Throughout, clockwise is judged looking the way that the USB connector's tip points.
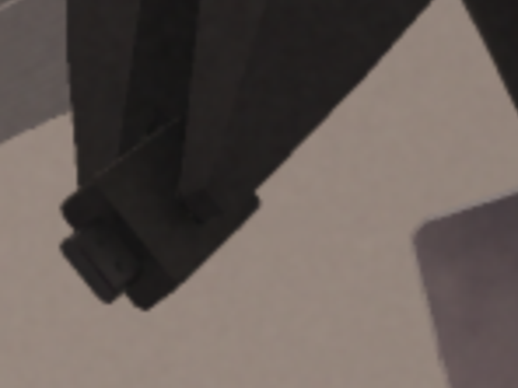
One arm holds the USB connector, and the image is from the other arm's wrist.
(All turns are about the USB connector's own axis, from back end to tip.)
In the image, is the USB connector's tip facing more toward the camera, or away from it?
Toward
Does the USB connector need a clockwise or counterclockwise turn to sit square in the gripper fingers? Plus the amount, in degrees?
Counterclockwise, 14 deg
